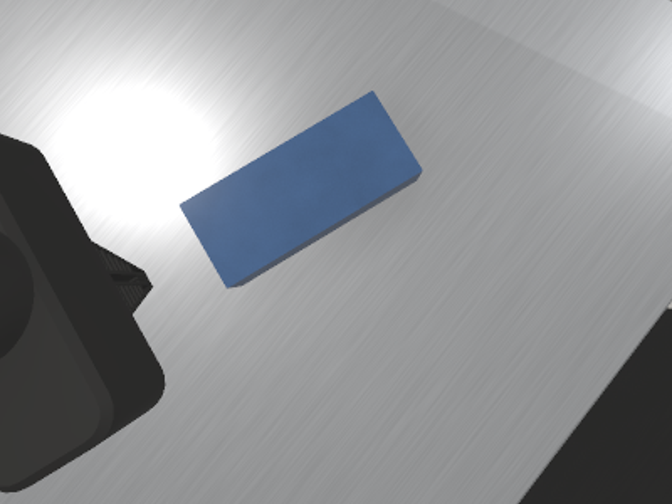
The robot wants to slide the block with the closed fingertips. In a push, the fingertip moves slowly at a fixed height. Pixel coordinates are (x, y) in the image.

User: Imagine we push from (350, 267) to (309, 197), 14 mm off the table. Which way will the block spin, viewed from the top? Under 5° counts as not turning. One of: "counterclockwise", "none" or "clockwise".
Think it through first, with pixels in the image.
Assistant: In the image, it goes mostly up.
The center of mass is at (304, 192).
The push's line passes through the center of mass.
Pushing up, through the center of mass, slides it with almost no turn.
Answer: none
